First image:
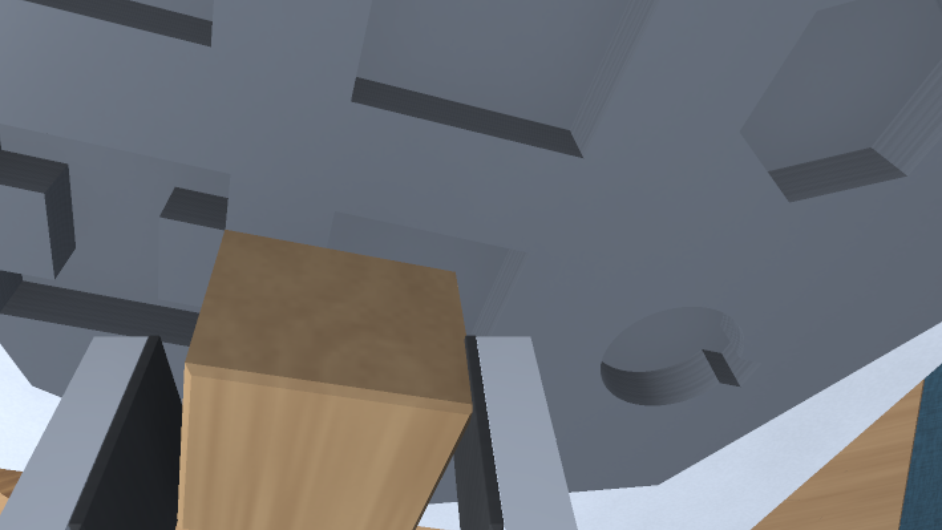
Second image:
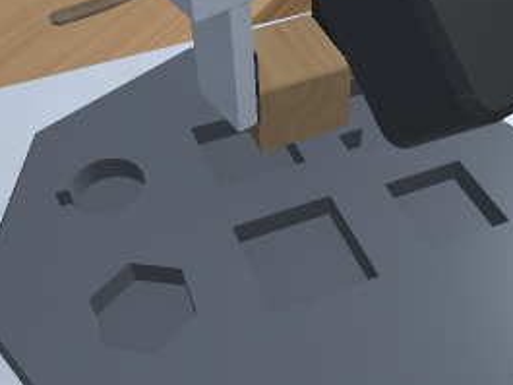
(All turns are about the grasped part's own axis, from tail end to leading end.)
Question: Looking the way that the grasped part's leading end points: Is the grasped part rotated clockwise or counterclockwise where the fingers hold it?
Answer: clockwise
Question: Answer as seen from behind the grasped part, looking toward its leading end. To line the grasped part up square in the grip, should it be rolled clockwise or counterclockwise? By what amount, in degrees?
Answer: counterclockwise, 14°
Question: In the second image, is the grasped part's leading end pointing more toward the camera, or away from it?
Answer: away
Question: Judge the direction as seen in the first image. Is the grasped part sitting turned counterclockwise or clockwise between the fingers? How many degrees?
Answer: clockwise, 14°
